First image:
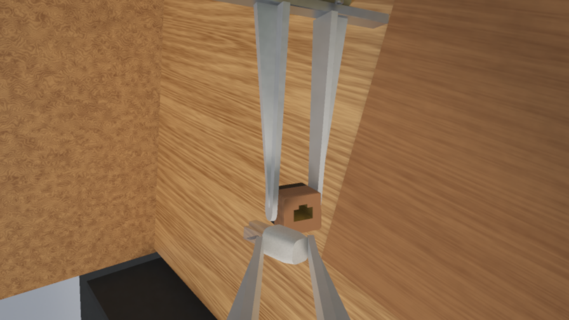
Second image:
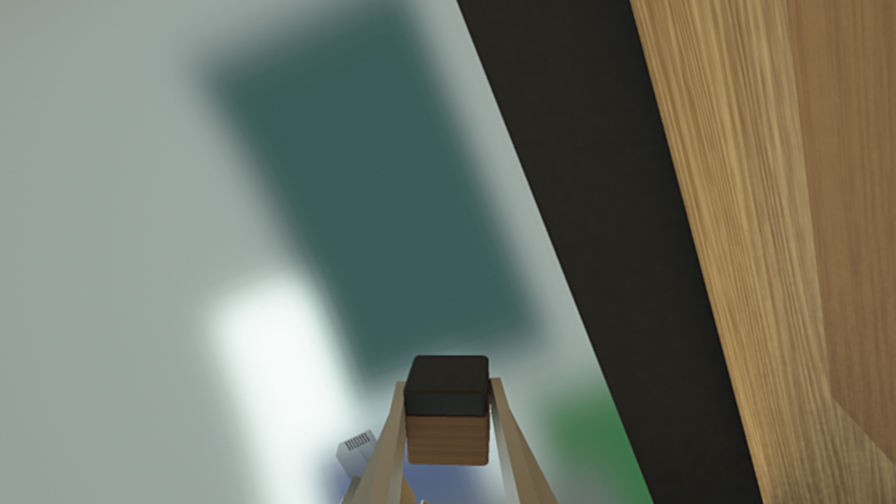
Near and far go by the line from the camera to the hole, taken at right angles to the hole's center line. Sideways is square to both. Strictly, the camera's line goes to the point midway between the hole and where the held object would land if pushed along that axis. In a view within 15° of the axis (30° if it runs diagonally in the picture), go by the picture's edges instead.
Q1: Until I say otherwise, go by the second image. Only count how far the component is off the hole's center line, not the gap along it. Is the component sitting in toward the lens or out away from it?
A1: out
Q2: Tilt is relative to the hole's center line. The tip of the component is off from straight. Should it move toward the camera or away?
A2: toward
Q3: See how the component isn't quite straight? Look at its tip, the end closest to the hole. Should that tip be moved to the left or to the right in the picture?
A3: Right
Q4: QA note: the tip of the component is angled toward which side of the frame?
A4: Left
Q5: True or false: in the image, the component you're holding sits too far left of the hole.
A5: True
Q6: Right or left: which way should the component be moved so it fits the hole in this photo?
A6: right
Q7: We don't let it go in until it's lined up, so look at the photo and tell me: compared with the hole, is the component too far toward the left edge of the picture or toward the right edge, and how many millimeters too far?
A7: Toward the left edge, 30.4 mm
